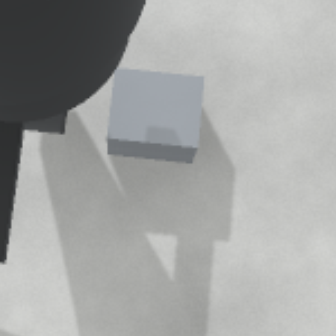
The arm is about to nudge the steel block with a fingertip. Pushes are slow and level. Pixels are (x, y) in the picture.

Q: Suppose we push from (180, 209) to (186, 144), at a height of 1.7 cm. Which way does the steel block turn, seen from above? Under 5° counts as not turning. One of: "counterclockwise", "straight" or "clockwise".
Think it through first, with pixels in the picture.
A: In the picture, it goes mostly up.
The center of mass is at (154, 117).
The push's line passes right of the center of mass.
Pushing up, right of the center of mass, turns it counterclockwise.
Answer: counterclockwise
